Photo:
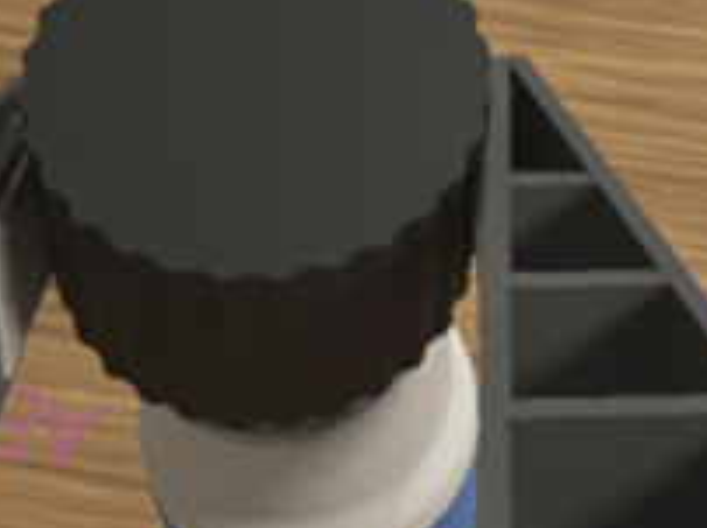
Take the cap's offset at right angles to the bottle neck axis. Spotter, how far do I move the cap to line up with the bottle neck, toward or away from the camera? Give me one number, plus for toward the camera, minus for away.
-1 mm
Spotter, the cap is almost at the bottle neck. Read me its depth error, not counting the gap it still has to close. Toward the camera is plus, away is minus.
+1 mm
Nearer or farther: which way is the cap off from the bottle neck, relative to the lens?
Nearer
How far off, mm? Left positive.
1 mm
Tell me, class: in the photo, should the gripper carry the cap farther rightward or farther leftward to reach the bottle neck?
It should carry it farther rightward.
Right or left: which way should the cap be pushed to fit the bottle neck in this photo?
It should be pushed to the right.
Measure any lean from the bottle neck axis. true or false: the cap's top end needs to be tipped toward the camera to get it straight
false
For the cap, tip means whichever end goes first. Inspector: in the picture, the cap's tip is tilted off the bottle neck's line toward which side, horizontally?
Left
